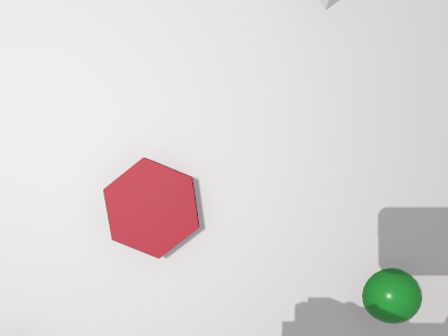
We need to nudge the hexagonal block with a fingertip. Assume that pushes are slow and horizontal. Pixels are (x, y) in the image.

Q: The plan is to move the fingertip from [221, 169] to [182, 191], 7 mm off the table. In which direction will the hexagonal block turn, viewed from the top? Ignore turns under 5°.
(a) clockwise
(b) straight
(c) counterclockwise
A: b
